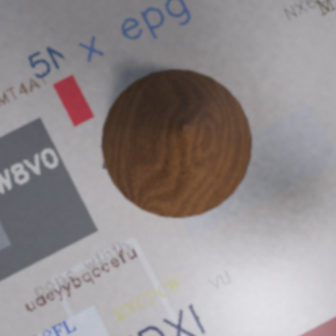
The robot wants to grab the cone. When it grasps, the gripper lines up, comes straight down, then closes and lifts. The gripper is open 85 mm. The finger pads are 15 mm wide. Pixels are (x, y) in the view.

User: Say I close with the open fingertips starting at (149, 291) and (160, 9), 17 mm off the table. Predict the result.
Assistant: It slips out of the fingers as they lift.
